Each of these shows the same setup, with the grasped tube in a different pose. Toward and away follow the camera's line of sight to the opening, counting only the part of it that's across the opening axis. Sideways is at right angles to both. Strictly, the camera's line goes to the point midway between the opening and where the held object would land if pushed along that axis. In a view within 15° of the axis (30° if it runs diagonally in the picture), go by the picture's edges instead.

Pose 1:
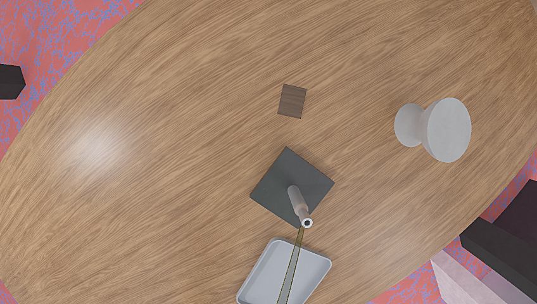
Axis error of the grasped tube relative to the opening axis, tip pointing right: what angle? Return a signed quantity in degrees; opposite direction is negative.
11.5

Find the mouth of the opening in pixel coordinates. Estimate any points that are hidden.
(307, 223)

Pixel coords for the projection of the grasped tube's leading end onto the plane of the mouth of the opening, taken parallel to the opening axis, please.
(300, 223)

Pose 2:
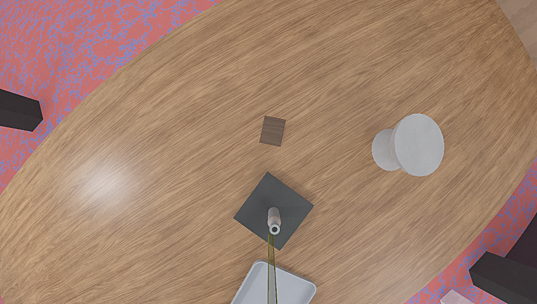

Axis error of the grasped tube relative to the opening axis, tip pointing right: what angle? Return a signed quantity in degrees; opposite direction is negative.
-0.6

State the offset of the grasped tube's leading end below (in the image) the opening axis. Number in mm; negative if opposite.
0.9

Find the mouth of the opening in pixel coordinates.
(274, 229)

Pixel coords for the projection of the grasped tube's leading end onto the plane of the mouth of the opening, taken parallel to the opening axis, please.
(270, 230)
